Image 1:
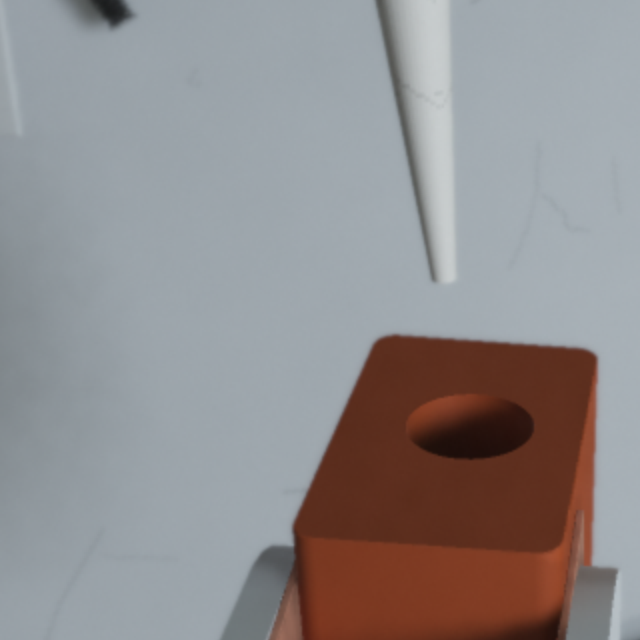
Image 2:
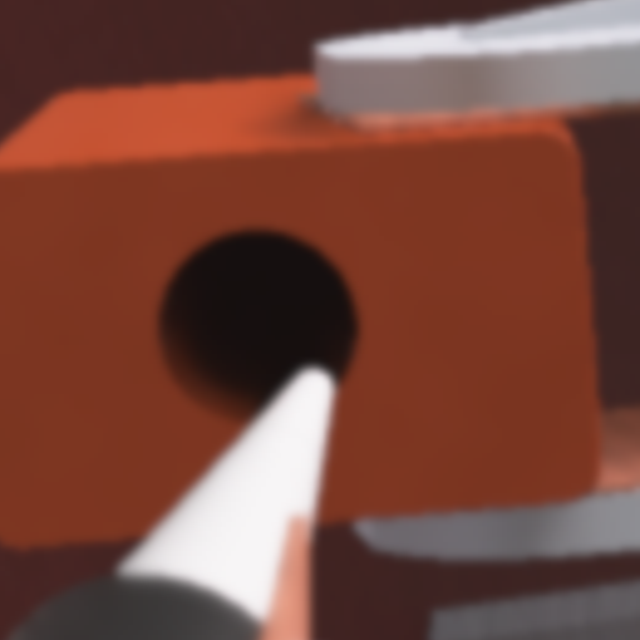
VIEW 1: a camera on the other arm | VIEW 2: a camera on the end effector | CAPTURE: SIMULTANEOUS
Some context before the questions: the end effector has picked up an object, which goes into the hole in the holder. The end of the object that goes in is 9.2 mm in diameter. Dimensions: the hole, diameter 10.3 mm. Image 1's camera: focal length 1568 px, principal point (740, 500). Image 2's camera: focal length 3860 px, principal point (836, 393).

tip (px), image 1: (444, 279)
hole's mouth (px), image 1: (470, 425)
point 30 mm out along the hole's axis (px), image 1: (462, 61)
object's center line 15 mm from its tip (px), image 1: (421, 75)
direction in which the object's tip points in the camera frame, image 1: [0.02, 0.89, 0.46]
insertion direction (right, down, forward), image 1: [-0.08, 0.83, 0.55]
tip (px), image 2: (312, 389)
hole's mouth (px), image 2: (258, 327)
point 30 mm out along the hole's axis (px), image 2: (231, 422)
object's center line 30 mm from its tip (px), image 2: (220, 579)
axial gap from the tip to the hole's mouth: 14.4 mm
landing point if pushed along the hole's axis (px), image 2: (319, 346)
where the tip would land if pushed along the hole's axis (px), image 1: (449, 444)

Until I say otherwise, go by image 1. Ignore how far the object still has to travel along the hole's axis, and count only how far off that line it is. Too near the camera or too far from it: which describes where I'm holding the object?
Too near the camera.

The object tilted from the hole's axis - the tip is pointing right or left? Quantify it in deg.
right, 4 degrees

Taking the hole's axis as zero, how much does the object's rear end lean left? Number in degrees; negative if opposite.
4

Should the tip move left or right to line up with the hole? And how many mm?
right, 1.7 mm

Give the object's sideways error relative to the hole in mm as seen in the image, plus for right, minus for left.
-1.7 mm

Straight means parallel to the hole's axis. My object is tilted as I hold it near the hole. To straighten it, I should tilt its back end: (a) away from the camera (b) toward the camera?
b

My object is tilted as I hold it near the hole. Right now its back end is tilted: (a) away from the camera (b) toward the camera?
a

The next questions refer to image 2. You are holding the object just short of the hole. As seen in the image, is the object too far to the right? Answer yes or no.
Yes

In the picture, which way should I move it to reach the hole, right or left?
left
